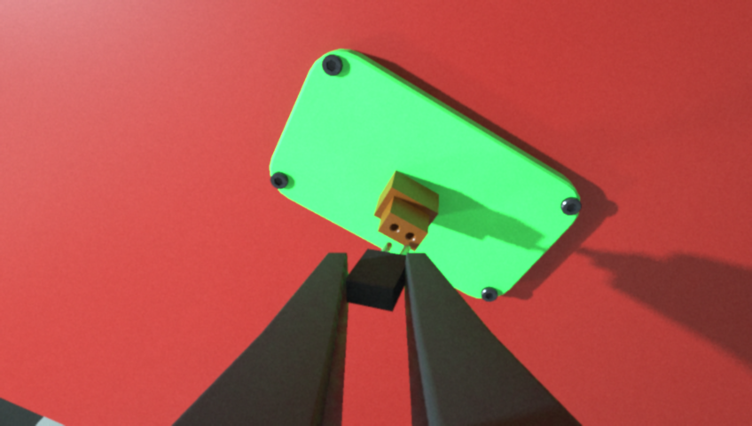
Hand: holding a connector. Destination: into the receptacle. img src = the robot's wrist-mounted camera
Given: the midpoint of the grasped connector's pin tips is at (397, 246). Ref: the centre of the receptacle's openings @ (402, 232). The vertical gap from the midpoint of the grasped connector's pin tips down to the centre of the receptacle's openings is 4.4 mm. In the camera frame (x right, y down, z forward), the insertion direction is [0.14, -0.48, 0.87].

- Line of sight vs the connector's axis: 29°
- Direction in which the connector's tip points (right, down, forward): [0.29, -0.36, 0.89]
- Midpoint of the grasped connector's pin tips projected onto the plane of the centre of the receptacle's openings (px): (399, 238)
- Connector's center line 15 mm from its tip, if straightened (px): (392, 279)
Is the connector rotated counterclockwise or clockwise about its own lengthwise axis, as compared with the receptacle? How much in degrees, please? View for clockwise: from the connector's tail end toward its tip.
28° counterclockwise
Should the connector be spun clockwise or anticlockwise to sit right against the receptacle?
clockwise
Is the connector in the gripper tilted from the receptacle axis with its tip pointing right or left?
Right
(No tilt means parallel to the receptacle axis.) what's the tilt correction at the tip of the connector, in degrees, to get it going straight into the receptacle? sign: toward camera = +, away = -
+6°
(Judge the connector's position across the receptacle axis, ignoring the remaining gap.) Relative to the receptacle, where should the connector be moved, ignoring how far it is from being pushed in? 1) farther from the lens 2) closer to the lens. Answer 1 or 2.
2
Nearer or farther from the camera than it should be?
farther
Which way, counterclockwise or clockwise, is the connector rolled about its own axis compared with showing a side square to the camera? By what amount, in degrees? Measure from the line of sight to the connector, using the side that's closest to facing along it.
25° counterclockwise
